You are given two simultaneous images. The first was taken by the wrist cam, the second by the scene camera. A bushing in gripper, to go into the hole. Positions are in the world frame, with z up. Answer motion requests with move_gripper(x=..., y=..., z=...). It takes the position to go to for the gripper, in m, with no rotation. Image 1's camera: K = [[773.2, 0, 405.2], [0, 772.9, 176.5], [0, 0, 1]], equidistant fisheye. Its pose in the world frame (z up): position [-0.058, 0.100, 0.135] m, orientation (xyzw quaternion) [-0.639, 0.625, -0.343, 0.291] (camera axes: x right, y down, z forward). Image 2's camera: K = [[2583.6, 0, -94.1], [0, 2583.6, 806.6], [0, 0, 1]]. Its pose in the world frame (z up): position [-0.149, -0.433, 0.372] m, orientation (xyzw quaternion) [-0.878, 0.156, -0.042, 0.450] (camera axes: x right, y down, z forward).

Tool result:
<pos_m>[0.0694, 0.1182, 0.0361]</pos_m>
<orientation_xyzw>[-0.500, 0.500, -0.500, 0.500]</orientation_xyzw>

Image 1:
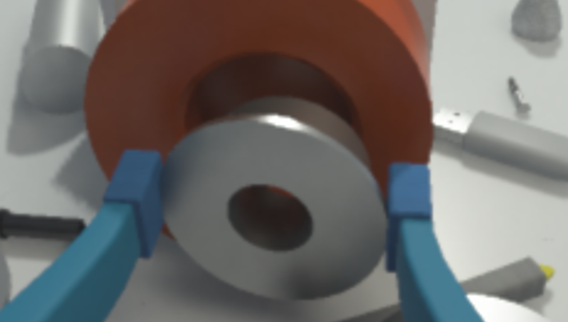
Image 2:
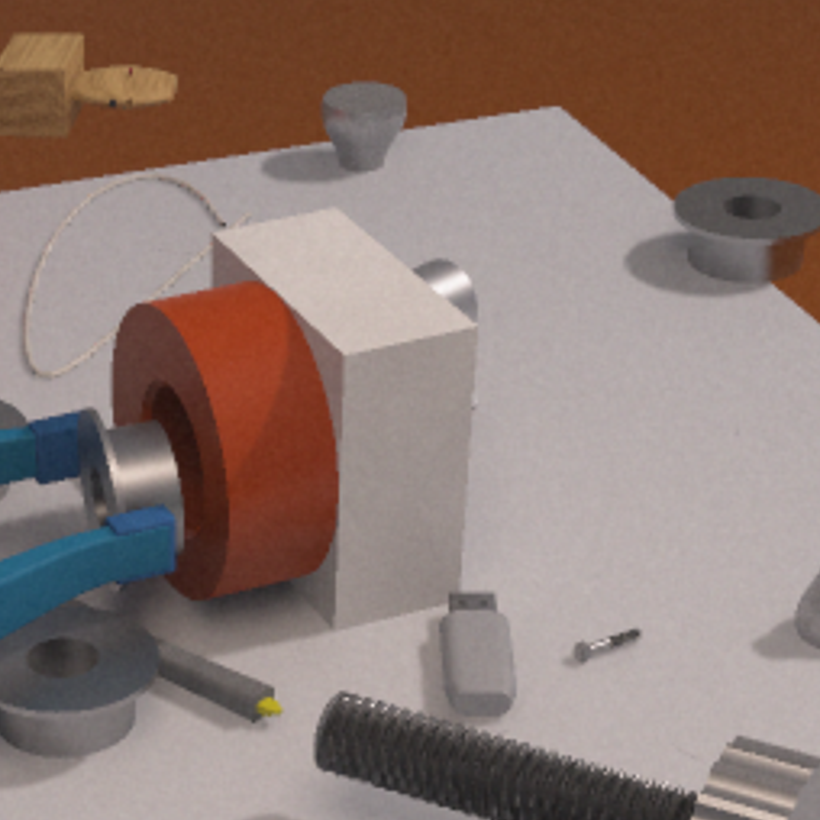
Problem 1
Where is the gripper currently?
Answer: [0.0694, 0.1182, 0.0361]
